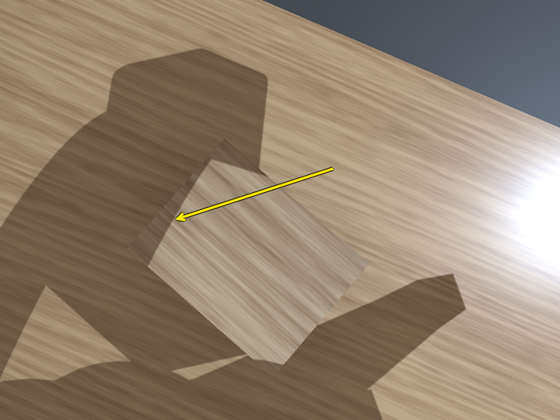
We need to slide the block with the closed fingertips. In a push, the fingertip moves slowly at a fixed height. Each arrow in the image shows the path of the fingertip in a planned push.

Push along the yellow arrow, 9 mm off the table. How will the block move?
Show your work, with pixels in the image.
The push goes from (332, 168) to (177, 218).
In the image, it goes mostly left.
The center of mass is at (248, 257).
The push's line passes above the center of mass.
Pushing left, above the center of mass, turns it counterclockwise.
Answer: It slides, and turns counterclockwise by about 50° (seen from above).
